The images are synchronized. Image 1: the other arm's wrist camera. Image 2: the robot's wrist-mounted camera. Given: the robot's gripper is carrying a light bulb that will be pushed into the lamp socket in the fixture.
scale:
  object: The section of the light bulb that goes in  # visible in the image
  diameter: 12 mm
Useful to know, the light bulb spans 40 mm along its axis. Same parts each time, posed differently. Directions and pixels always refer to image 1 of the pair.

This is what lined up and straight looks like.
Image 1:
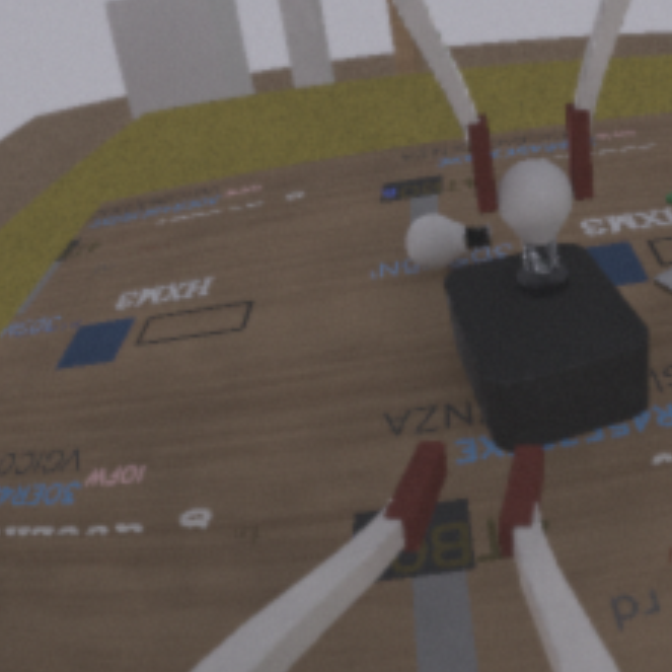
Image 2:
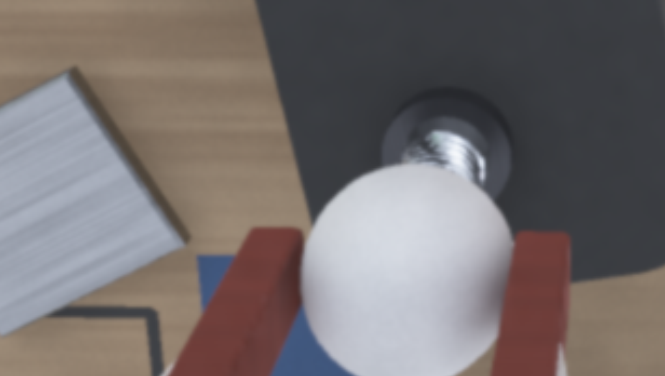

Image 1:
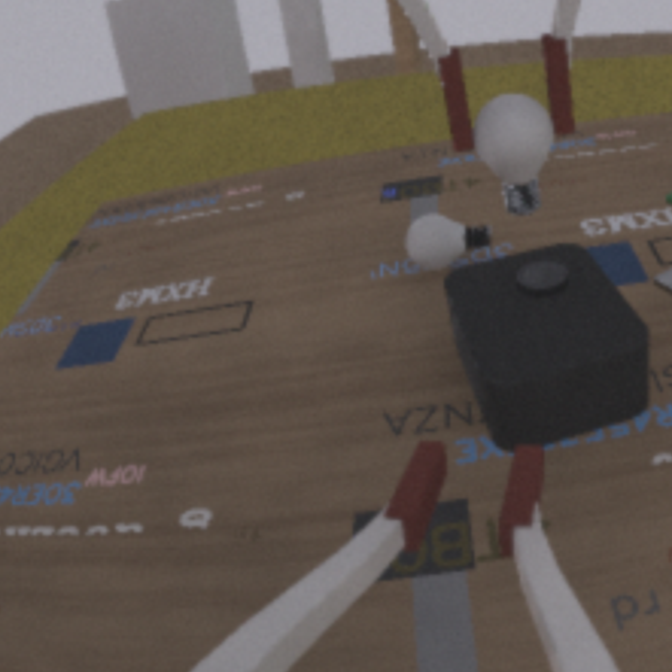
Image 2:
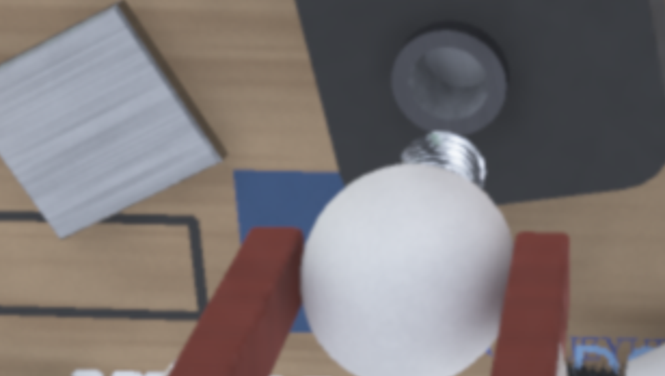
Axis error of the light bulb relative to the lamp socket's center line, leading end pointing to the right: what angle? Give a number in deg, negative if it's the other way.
2

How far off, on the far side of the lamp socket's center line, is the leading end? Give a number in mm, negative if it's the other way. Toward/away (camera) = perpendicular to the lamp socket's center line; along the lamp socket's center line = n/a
-0.5
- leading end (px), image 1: [523, 207]

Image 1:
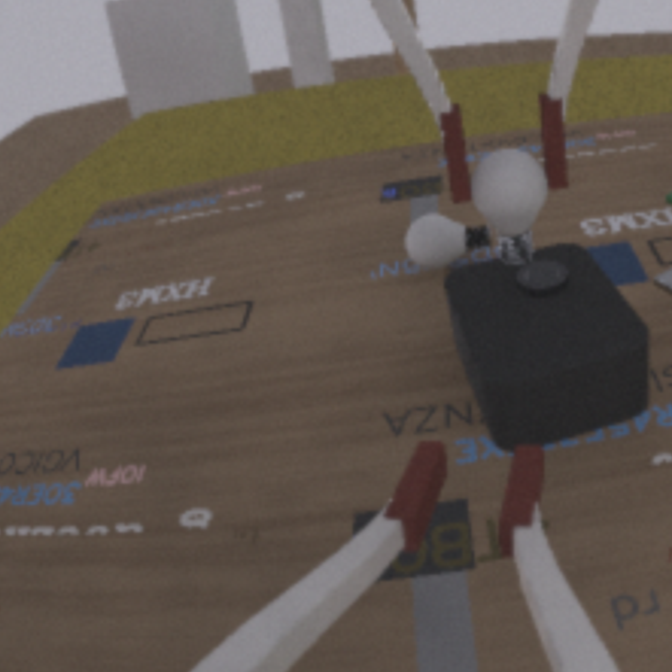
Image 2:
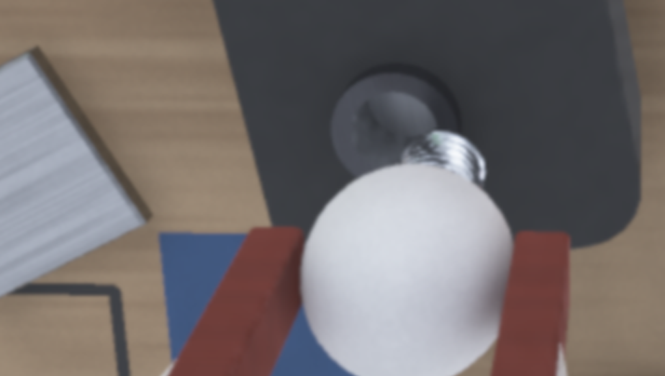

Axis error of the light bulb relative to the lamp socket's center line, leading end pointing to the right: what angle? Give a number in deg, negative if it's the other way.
0

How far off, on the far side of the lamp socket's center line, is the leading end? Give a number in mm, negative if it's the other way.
1.3
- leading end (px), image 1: [517, 256]

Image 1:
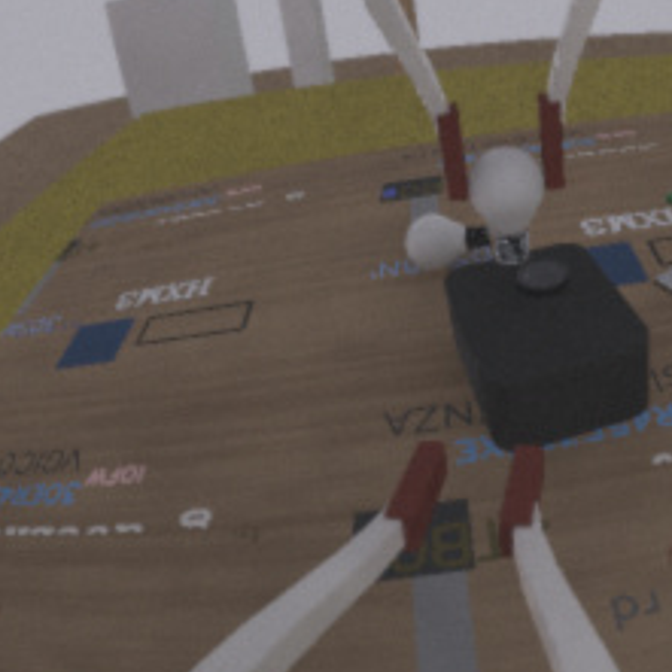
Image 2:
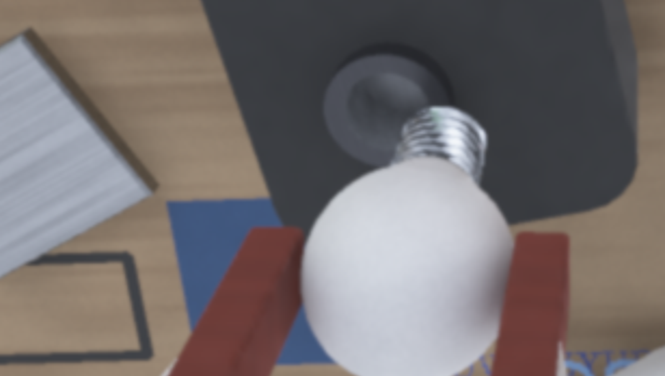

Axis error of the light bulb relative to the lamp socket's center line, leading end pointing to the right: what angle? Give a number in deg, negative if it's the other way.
-1

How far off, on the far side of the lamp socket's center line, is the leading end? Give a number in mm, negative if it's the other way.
-0.6
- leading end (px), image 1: [513, 258]
